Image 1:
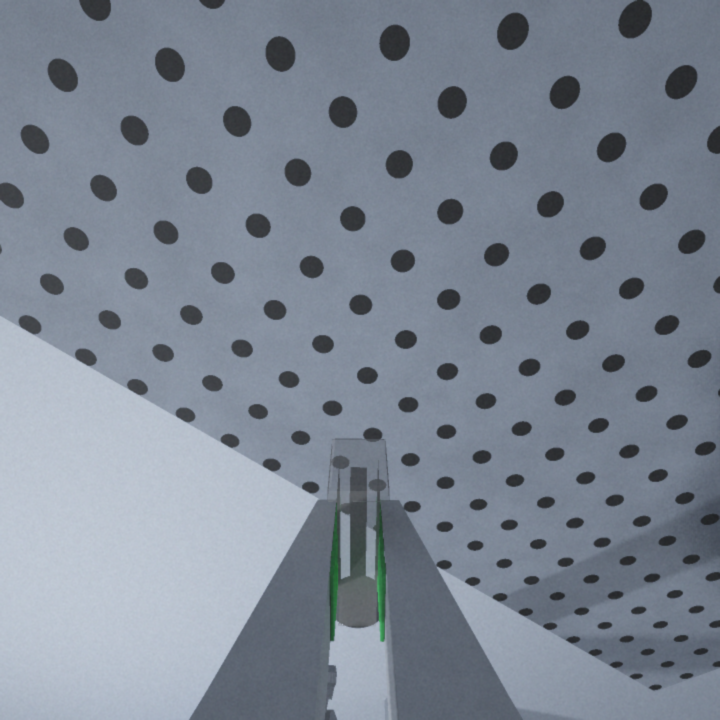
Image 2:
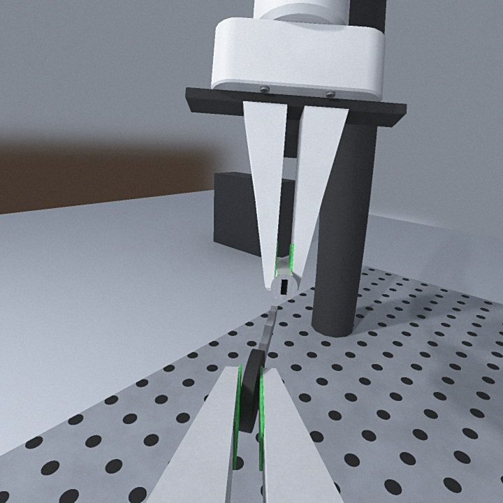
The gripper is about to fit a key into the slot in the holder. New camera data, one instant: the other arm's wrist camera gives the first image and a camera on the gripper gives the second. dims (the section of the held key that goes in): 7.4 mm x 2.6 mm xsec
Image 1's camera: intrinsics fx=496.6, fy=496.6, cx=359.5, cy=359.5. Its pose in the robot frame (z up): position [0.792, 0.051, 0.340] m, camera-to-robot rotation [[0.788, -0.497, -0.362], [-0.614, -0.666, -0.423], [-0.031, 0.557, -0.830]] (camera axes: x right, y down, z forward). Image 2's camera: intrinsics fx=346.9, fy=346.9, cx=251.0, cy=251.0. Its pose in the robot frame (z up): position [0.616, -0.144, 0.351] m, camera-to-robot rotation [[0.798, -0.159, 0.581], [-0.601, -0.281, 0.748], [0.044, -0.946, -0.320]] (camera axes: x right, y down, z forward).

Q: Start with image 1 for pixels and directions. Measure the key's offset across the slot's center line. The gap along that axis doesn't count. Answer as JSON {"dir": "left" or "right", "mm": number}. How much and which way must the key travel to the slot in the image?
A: {"dir": "right", "mm": 6.2}
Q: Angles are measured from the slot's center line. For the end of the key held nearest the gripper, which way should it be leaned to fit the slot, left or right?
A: right
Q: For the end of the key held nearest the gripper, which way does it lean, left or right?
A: left
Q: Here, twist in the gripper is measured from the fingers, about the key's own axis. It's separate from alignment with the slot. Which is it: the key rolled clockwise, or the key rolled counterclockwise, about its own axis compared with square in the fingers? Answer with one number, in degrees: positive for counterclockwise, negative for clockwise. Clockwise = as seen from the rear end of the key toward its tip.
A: -1
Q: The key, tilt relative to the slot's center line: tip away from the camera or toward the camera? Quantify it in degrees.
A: Toward, 16°
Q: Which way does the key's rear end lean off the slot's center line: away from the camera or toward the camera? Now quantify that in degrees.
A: Away, 16°
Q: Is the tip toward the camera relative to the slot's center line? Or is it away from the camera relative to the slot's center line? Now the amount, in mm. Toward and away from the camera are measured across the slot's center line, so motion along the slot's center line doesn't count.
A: Away, 1.5 mm
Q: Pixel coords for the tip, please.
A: [331, 677]
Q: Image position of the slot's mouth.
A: [357, 600]
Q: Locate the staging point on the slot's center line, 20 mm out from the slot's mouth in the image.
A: [357, 659]
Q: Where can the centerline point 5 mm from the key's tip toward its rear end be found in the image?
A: [328, 684]
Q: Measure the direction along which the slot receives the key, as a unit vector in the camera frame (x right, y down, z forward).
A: [0.01, -0.90, -0.43]
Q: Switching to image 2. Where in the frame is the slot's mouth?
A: [284, 287]
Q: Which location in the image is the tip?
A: [274, 308]
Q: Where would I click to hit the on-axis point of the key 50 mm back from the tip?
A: [247, 406]
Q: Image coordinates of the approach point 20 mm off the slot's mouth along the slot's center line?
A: [287, 299]
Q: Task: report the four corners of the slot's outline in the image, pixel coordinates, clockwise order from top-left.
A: [281, 279], [288, 279], [286, 295], [280, 294]
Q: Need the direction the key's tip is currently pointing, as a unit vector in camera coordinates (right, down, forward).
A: [0.21, -0.42, 0.88]
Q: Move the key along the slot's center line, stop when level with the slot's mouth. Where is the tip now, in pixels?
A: [271, 288]
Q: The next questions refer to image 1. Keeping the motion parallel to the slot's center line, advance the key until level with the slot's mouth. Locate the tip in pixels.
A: [329, 595]
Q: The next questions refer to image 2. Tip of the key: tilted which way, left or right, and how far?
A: 14° to the right
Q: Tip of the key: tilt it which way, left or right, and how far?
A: 14° to the left
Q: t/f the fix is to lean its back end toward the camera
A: true
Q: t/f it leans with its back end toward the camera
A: false
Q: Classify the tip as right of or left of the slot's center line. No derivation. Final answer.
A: Left
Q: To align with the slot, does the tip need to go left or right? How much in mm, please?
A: Right, 6.4 mm
